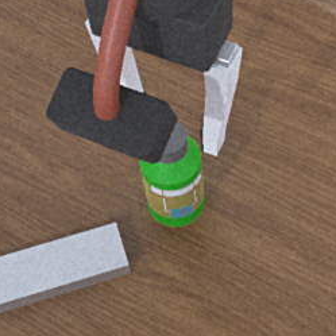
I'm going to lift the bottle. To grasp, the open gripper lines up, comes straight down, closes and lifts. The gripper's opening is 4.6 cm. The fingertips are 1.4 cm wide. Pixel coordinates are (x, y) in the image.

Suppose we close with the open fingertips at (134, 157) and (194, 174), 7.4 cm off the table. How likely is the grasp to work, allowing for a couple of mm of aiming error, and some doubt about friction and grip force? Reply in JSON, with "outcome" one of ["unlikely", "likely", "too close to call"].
{"outcome": "too close to call"}
